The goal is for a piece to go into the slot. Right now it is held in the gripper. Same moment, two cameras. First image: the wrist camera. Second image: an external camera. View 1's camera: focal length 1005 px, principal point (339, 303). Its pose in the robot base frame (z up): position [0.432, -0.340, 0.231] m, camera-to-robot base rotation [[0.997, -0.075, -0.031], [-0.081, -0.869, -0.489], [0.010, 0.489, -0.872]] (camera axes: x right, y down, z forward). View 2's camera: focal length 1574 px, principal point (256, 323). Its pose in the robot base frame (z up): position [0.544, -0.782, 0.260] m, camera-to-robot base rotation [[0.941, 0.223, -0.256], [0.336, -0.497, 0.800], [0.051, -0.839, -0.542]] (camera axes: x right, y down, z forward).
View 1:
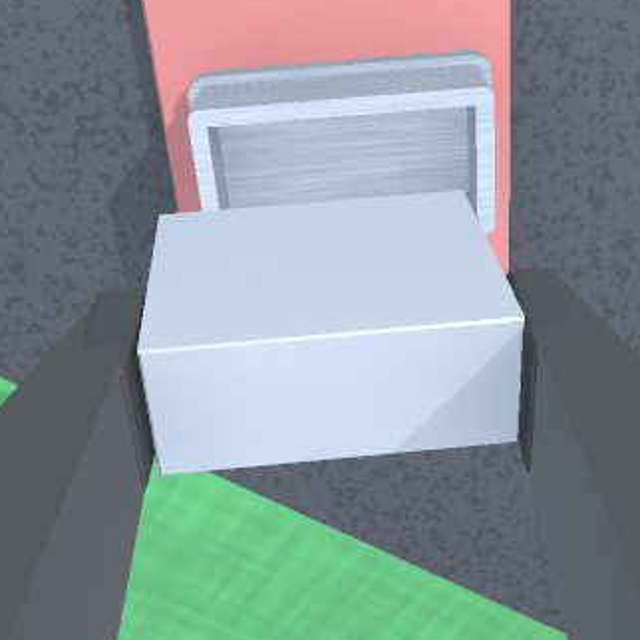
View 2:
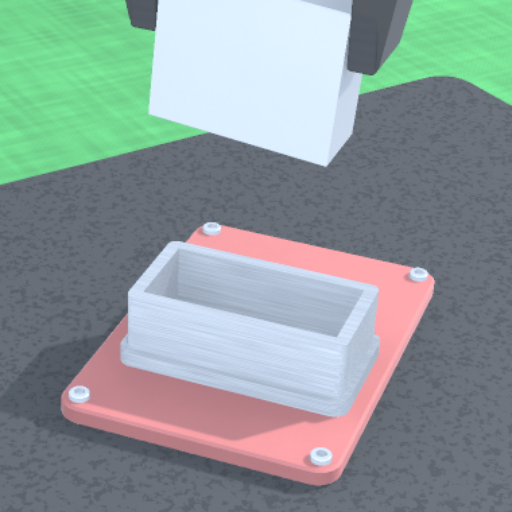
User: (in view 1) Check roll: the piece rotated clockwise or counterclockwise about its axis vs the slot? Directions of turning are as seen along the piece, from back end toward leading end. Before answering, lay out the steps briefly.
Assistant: Across its leading end, its midline runs from (167, 268) to (462, 244)
Matched to the slot, that would run from (168, 272) to (461, 240)
So it's rolled about 2° clockwise
So: Clockwise

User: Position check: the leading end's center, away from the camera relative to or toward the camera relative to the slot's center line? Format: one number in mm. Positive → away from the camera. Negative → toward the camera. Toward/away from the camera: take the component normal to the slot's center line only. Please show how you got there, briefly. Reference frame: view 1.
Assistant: View 1: leading end at (316, 256), slot at (345, 175)
View 2: leading end at (250, 125), slot at (254, 291)
Let g be the gap along the axis, d the offset away from view 1's camera, and s the offset to the right in view 1
s ≈ -5.9 mm
In view 1 it looks 13.7 mm out along the axis: 0.37 g + 0.93 d + 0.03 s = 13.7
In view 2 it looks 44.4 mm out along the axis: 0.85 g - 0.49 d - 0.2 s = 44.4
Solving: g = 48.4 mm, d = -4.3 mm
So: -4.3

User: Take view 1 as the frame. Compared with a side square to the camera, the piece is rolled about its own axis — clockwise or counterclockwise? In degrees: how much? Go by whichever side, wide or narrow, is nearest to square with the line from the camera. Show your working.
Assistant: Across its leading end, its midline runs from (167, 268) to (462, 244)
Square to the camera, that would run from (169, 277) to (461, 235)
So it's rolled about 4° clockwise
So: Clockwise, 4 degrees

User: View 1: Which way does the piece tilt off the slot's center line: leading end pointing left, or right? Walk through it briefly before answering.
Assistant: Leading end at (316, 256)
30 mm back along its center line: (329, 349)
If it were straight, that would be at (314, 347)
The difference has a component of 15.7 px right
At about 6.83 px/mm, that's 15.7 / 6.83 = 2.3 mm
Its back end leans asin(2.3 / 30) = 4° that way, so its leading end points left
So: Left

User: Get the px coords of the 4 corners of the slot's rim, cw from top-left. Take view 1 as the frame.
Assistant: (206, 127), (475, 105), (477, 220), (224, 240)

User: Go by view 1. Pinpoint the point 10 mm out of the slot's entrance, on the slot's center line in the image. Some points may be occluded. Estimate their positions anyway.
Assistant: (346, 193)

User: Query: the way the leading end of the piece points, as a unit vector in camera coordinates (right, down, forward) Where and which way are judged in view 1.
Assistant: [-0.09, -0.50, 0.86]

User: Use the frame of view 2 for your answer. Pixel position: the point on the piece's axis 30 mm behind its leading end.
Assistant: (263, 22)

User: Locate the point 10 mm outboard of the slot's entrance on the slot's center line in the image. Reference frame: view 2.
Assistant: (256, 260)

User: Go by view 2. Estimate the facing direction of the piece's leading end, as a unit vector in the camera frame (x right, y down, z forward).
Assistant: [-0.12, 0.81, 0.57]

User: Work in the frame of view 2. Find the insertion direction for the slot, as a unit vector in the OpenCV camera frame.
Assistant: [-0.05, 0.84, 0.54]

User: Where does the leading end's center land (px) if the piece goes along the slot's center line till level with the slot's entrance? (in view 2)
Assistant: (242, 278)

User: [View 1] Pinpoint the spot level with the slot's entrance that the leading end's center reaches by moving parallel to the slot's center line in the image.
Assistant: (318, 155)

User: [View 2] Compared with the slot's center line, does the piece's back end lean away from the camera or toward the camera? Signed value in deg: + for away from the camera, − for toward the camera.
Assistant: -2
